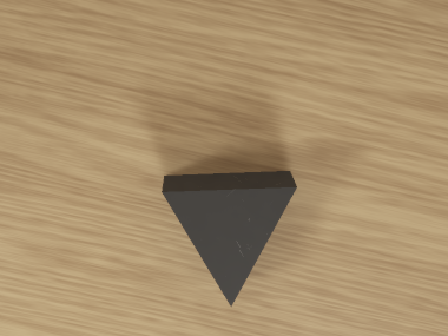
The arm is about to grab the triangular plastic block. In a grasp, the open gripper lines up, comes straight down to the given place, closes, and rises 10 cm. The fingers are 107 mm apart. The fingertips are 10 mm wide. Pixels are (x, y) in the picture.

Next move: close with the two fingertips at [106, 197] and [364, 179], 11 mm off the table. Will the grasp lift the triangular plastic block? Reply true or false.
true
